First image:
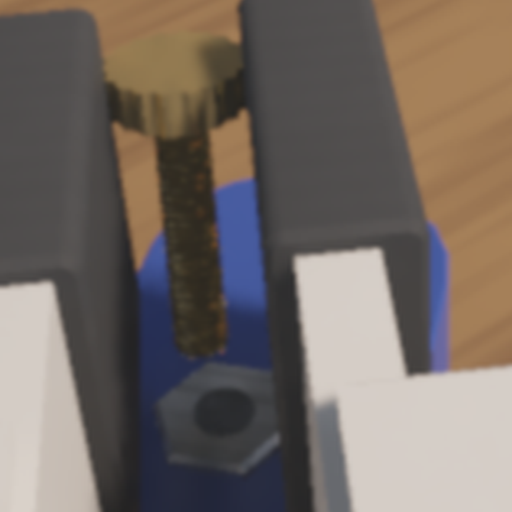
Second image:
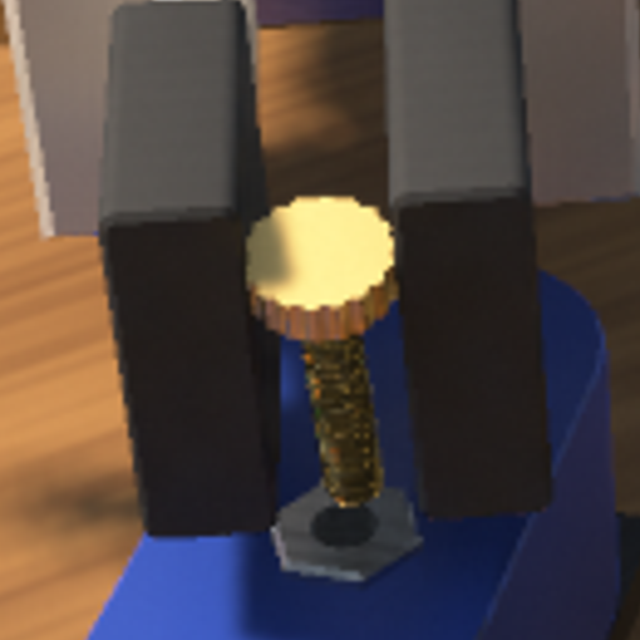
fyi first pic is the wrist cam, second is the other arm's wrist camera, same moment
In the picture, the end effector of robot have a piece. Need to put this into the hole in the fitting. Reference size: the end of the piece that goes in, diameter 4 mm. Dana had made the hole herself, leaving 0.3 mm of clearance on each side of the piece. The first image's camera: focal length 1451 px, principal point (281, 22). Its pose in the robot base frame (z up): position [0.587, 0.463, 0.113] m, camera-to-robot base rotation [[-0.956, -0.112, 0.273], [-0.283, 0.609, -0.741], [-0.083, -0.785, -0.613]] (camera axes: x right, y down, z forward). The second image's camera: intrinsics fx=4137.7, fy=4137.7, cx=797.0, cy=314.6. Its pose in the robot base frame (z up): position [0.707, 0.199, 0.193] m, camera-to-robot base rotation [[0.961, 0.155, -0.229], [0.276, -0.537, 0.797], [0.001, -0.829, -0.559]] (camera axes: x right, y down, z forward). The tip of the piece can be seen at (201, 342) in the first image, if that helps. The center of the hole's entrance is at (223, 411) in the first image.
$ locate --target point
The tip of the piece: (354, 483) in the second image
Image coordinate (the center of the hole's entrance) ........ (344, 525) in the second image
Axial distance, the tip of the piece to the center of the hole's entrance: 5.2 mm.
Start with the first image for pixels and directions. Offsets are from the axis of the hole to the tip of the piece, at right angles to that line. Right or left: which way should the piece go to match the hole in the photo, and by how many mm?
Right, 1 mm
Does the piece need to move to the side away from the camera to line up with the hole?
No
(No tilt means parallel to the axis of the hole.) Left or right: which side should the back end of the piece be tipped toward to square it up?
Left
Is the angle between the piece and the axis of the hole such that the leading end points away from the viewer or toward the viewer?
Toward
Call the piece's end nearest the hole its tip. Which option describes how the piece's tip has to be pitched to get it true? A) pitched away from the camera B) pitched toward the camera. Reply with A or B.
A
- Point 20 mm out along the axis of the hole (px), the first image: (197, 200)
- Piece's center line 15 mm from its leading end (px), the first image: (184, 159)
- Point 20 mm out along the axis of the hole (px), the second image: (318, 289)
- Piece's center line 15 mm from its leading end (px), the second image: (330, 331)
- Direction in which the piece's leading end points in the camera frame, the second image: [0.02, 0.67, 0.74]
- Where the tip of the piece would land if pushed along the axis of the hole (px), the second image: (360, 542)
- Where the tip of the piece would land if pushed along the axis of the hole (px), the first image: (208, 392)
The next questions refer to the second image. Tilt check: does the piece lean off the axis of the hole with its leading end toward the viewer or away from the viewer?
Away
